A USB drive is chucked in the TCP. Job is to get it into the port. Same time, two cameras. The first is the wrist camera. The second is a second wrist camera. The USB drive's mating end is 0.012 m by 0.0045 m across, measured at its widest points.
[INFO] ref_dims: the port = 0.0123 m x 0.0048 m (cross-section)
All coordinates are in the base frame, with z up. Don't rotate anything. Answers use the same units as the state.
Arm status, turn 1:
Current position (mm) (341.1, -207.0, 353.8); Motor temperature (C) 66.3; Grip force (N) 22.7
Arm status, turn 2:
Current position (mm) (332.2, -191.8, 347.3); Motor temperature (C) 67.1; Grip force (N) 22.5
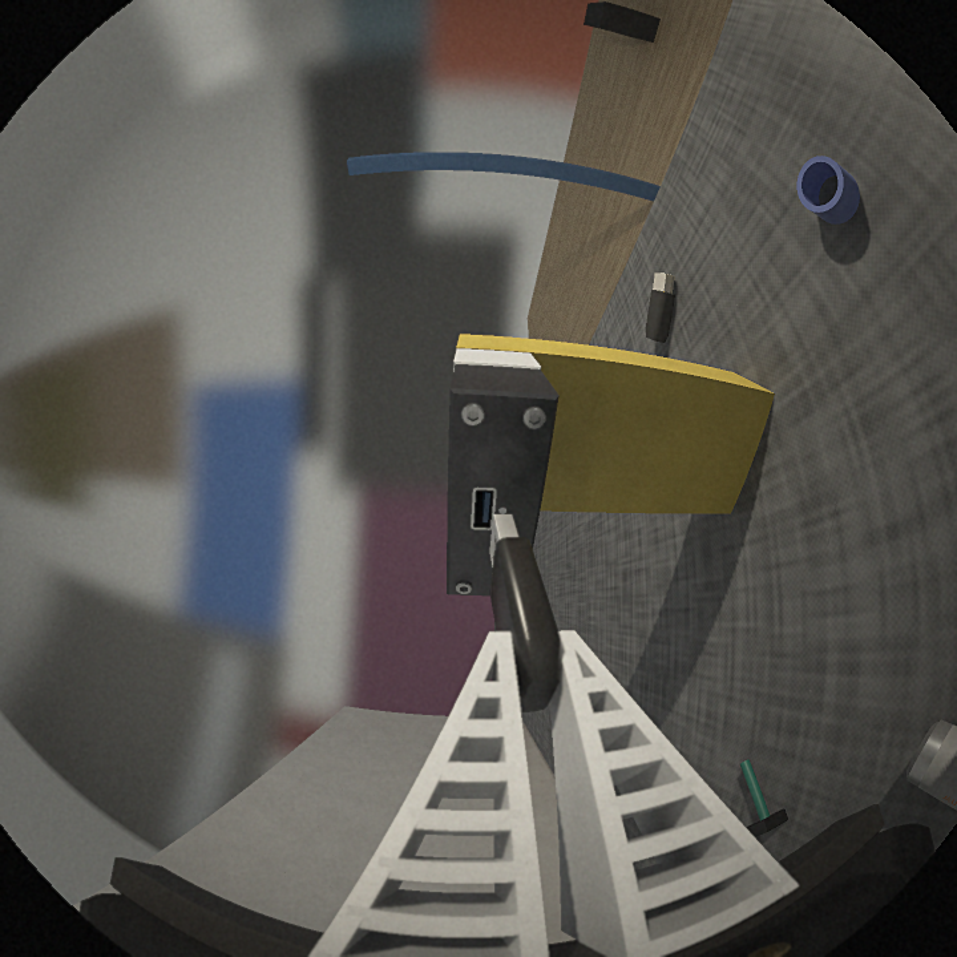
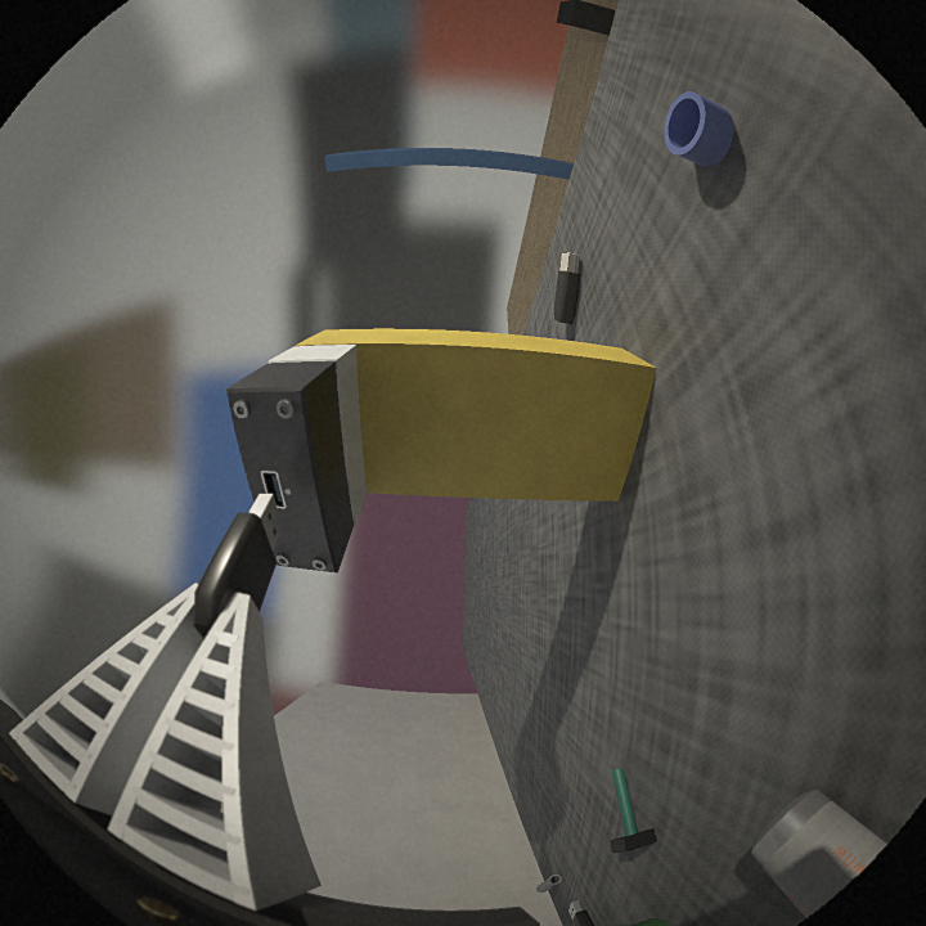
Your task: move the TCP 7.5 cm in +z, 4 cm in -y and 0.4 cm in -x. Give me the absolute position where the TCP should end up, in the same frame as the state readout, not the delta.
(328.2, -231.8, 422.3)
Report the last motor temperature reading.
67.1 C
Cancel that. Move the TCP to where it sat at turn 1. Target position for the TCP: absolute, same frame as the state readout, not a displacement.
(341.1, -207.0, 353.8)
